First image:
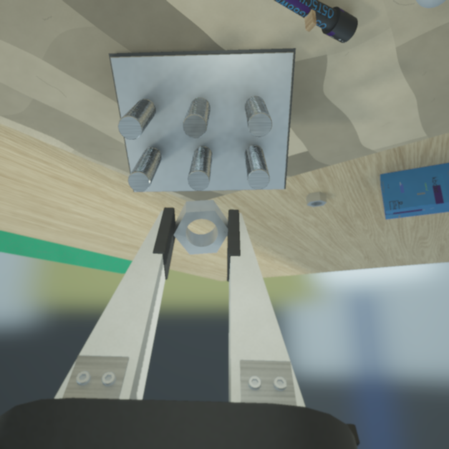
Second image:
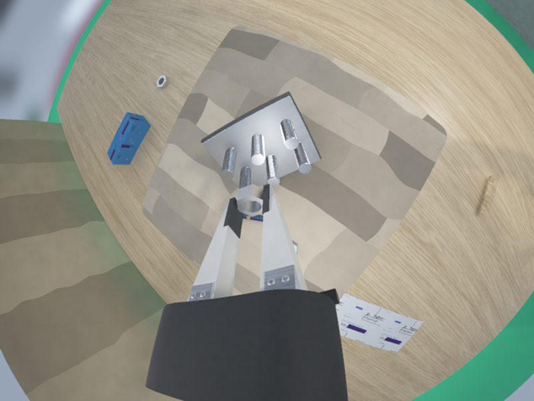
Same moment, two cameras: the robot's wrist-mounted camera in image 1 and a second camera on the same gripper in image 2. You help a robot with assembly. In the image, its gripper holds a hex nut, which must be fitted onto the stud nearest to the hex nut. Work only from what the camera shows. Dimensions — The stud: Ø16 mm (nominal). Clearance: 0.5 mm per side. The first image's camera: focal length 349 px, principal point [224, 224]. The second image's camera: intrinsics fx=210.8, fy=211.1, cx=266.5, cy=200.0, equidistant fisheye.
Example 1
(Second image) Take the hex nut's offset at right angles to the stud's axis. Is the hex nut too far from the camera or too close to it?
Too far from the camera, by 2.5 mm.

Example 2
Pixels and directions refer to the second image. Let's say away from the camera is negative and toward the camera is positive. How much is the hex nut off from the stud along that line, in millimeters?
-2.5 mm

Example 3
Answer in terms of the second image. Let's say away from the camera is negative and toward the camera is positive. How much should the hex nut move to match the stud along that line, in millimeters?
+2.5 mm

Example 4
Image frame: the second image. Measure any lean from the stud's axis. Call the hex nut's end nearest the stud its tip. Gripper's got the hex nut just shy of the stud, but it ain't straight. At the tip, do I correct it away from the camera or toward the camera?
Away

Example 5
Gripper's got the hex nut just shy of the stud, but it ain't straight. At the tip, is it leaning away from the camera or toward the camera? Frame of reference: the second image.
Toward

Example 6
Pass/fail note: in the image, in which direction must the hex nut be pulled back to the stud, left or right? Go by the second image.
Right

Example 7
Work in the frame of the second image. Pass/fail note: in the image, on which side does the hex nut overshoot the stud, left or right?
Left
